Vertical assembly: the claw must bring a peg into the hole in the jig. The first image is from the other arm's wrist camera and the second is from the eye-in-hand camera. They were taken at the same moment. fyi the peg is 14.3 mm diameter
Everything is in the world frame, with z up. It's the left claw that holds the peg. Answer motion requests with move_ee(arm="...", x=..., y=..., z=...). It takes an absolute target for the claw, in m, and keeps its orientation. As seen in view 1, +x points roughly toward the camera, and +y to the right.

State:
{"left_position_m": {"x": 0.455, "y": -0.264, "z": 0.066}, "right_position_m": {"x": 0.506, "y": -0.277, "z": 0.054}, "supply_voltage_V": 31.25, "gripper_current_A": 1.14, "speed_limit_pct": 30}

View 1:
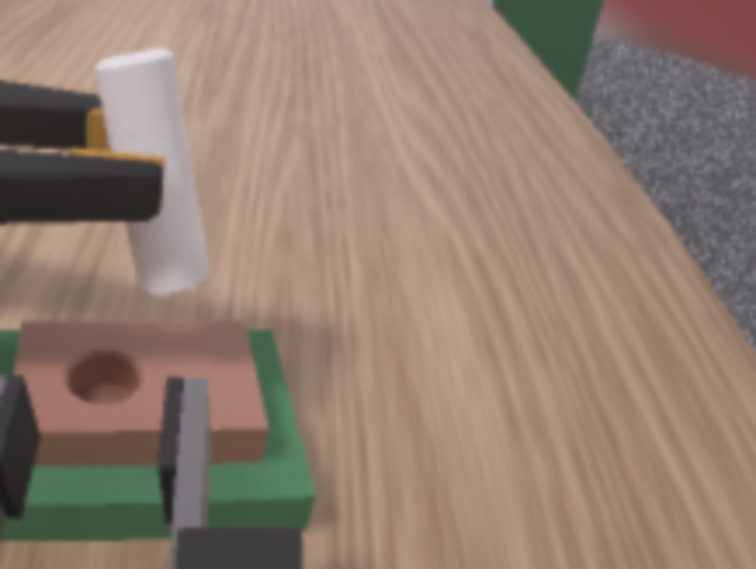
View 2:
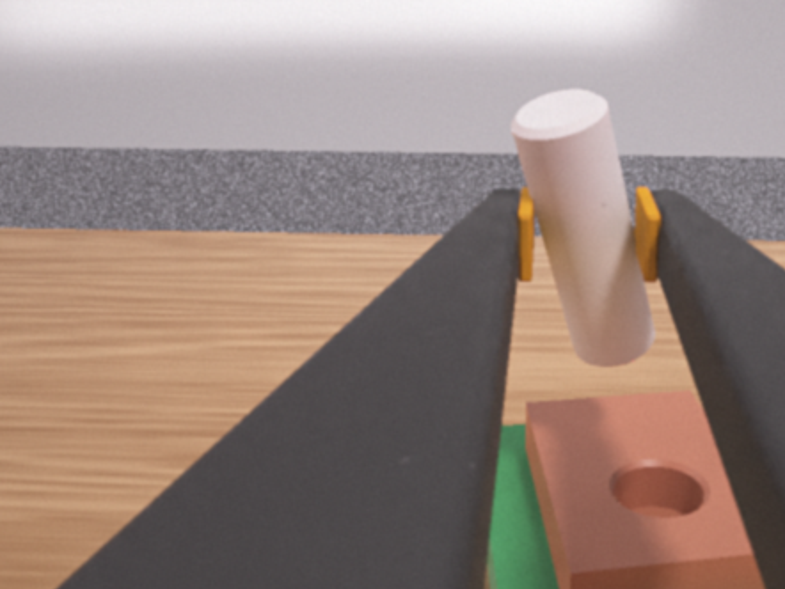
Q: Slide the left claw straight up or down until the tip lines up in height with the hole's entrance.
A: move_ee(arm="left", x=0.455, y=-0.264, z=0.046)
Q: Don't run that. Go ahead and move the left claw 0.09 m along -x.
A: move_ee(arm="left", x=0.365, y=-0.264, z=0.066)
